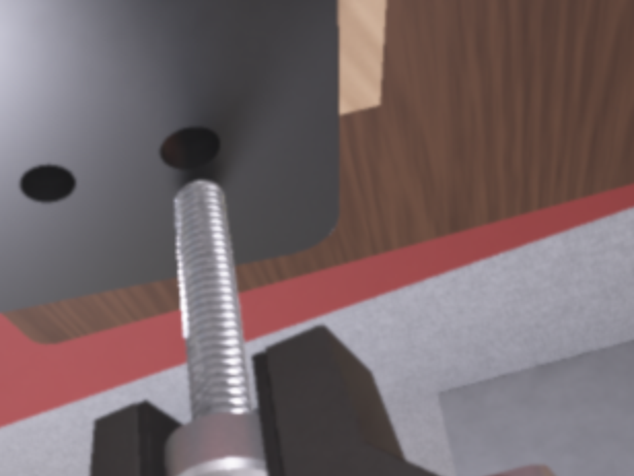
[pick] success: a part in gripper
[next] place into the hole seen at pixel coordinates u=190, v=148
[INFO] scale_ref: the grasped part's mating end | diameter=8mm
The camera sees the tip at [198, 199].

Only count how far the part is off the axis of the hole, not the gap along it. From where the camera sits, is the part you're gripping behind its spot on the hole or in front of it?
Behind
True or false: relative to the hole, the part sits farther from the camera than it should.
True
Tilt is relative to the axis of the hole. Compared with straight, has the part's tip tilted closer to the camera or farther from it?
Farther from the camera.
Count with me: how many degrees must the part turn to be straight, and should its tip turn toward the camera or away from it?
13 degrees, toward the camera.
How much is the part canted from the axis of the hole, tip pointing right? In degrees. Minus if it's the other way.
0
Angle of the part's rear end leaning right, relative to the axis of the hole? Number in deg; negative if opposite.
0
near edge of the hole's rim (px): [187, 127]
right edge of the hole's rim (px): [220, 142]
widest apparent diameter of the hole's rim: 62 px
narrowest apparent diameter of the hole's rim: 41 px
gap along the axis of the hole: 2 mm
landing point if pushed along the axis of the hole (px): [197, 189]
